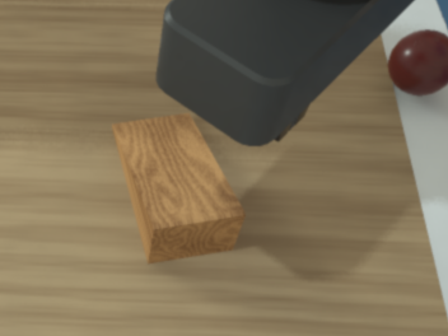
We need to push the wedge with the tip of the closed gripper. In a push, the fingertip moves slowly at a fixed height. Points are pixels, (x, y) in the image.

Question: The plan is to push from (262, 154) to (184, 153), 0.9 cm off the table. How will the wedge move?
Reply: It slides, and turns counterclockwise by about 30° (seen from above).
